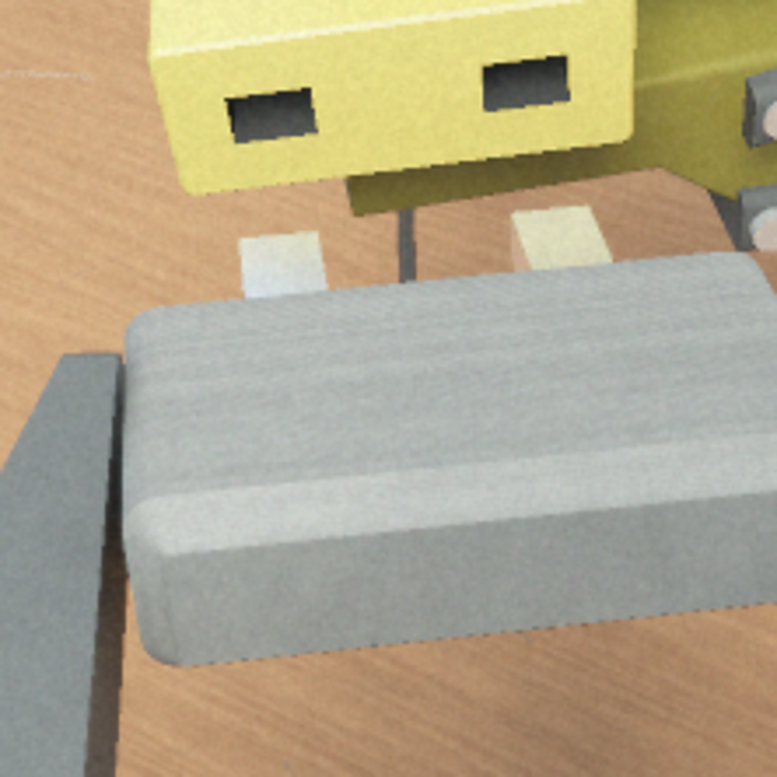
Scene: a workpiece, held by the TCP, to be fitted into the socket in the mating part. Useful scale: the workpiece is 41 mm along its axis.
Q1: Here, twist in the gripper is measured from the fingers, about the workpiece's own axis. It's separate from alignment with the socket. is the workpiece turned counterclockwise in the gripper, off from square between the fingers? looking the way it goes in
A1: yes

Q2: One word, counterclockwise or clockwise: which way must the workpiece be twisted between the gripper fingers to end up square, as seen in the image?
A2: clockwise

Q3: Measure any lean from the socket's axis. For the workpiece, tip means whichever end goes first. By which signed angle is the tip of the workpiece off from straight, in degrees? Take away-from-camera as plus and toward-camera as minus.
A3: +12.8°

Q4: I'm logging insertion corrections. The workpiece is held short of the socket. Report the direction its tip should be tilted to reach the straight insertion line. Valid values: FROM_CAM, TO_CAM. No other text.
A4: TO_CAM

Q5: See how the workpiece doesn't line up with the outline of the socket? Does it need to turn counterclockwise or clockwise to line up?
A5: counterclockwise

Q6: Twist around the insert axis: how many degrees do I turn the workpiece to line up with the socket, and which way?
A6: 5.0°, counterclockwise

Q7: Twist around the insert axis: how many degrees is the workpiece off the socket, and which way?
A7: 5.0°, clockwise

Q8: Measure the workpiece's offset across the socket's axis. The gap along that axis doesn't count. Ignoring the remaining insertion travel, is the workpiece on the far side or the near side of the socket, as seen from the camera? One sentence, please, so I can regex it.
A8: It is on the far side.

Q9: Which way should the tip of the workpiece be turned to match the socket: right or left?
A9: Right
